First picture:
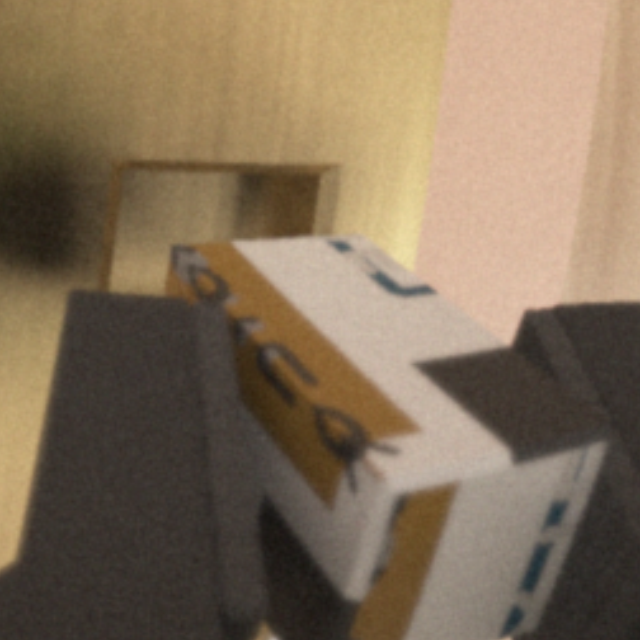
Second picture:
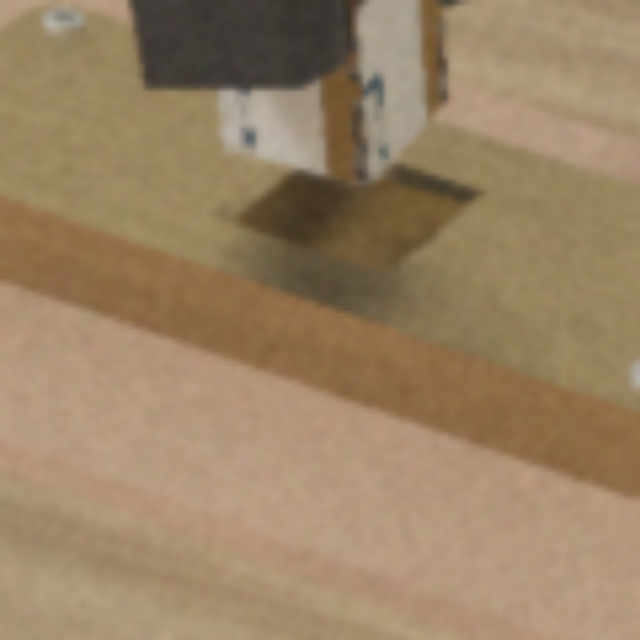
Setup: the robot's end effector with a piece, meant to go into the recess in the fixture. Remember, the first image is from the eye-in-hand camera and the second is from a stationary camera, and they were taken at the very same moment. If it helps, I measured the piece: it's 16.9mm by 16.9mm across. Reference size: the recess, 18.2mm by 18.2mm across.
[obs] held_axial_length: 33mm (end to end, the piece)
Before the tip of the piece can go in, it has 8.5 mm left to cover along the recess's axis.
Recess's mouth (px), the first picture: (216,274)
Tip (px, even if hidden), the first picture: (249,328)
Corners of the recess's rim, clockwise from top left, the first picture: (126,174), (326,178), (297,363), (103,366)
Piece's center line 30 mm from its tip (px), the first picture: (449,545)
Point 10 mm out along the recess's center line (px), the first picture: (250,319)
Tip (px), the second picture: (337,129)
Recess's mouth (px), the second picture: (348,203)
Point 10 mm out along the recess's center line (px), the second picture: (354,118)
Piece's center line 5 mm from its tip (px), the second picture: (334,89)
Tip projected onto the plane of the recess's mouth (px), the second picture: (332,201)
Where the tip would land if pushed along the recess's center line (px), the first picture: (221,290)

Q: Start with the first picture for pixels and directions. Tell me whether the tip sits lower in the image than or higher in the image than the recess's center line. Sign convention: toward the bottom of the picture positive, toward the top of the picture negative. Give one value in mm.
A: 1.6

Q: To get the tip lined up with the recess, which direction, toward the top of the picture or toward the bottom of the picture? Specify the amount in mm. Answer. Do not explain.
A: Up, 1.6 mm

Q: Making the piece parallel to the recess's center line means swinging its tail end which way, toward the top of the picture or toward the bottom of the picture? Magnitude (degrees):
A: Up, 5.1 degrees

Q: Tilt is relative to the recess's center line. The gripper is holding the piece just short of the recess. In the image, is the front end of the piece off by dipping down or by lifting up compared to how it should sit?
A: up

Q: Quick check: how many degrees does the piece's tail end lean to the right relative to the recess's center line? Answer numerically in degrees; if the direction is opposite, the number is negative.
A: 7.4

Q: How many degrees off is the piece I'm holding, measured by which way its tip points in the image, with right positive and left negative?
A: -7.4°

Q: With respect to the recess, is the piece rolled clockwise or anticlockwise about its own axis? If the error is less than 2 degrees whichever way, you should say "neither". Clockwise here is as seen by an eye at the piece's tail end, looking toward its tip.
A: neither

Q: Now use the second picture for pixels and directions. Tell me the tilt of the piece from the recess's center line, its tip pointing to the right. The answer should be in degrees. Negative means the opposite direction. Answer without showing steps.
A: 7.4
